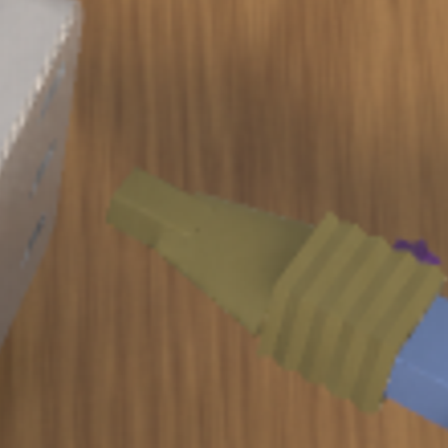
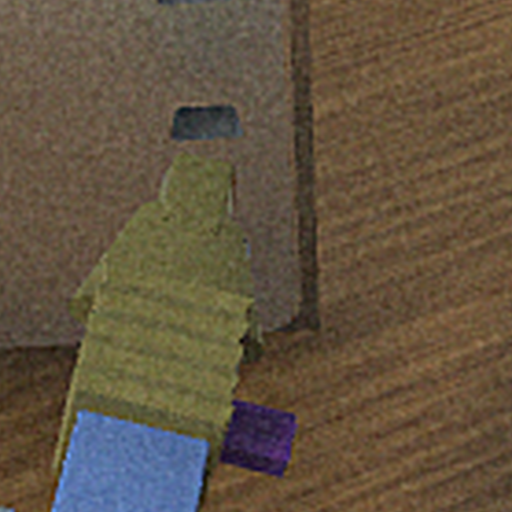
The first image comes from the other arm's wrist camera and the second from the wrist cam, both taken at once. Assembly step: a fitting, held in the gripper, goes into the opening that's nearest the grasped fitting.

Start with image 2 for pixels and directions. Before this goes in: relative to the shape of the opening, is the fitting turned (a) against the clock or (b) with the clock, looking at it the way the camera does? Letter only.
b

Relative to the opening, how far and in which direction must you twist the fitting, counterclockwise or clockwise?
Twist it 14° counterclockwise.

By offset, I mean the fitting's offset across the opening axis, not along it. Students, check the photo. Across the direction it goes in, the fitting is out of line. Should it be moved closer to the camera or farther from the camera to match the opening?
Farther

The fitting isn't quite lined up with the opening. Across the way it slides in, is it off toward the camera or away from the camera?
toward

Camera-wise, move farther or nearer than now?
Farther

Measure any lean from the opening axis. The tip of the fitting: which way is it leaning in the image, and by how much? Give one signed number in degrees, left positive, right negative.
-10°

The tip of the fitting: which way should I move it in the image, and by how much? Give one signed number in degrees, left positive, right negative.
10°

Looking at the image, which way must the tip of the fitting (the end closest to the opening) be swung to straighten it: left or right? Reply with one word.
left

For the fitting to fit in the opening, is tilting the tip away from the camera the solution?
No

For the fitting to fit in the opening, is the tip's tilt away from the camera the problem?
Yes

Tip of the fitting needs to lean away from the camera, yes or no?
No
